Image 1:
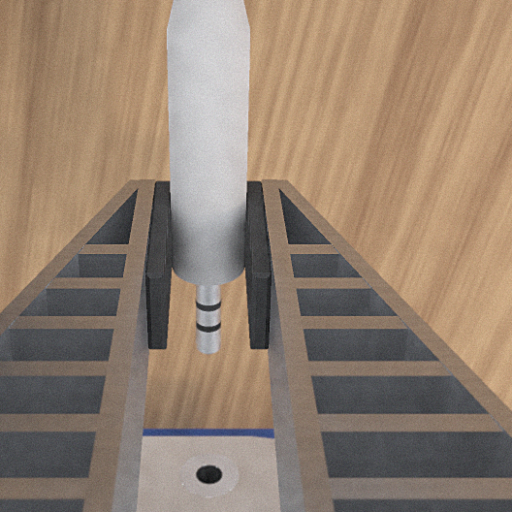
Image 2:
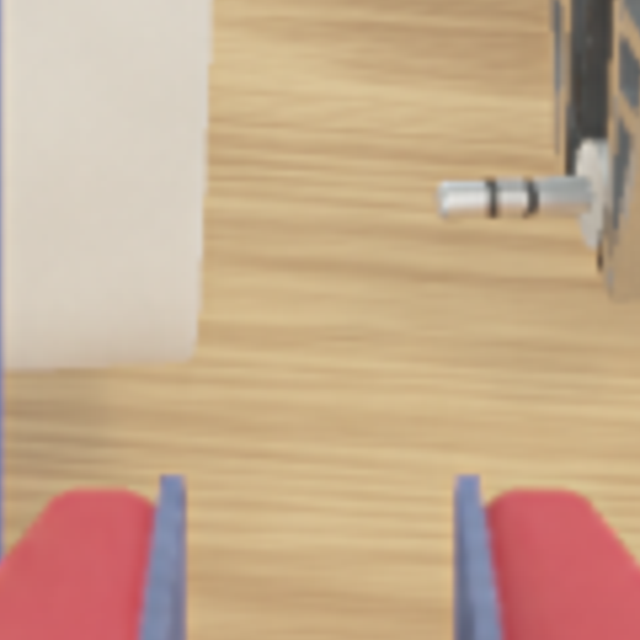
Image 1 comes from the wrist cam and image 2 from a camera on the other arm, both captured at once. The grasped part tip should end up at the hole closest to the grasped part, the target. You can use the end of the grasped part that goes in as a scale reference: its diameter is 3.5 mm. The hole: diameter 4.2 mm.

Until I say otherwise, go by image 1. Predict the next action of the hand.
It's lined up and straight, so push it straight in.
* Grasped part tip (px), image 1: (208, 348)
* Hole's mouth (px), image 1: (209, 474)
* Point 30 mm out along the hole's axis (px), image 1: (209, 315)
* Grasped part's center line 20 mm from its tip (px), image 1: (208, 226)
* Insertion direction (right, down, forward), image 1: [0.00, 0.87, 0.50]
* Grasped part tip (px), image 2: (438, 201)
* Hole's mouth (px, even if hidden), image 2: (170, 211)
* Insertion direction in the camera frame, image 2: [-0.98, 0.03, -0.17]
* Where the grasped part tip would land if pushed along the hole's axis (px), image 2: (170, 212)
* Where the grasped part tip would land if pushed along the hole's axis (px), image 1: (208, 473)
